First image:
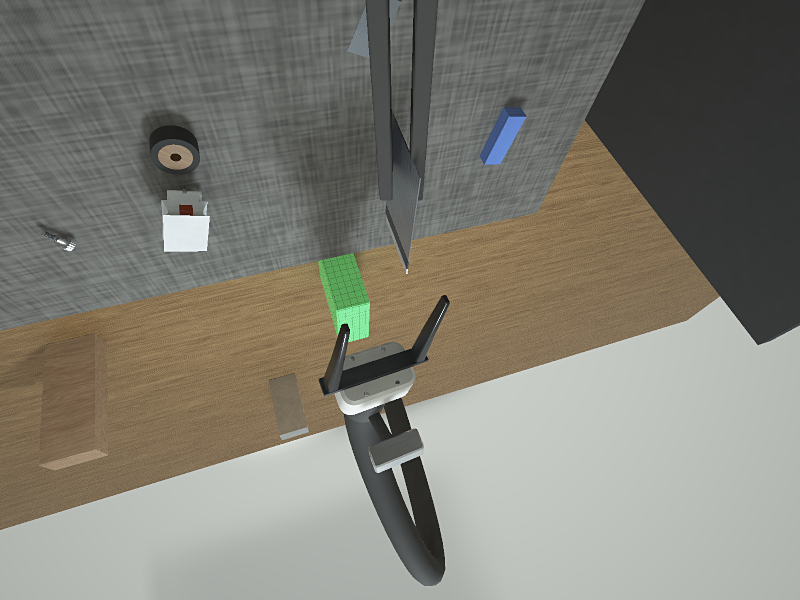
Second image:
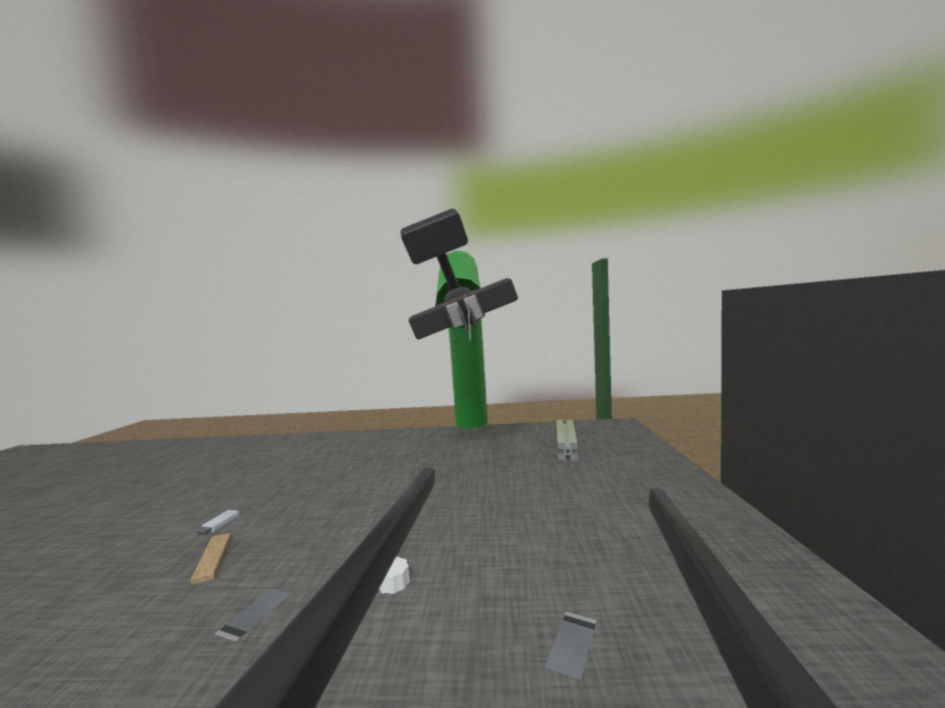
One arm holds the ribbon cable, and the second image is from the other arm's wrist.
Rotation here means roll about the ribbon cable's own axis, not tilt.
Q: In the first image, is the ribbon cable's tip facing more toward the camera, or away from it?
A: Away
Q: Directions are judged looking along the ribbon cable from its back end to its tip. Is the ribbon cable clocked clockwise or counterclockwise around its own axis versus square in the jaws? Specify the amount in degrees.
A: Counterclockwise, 18.8°
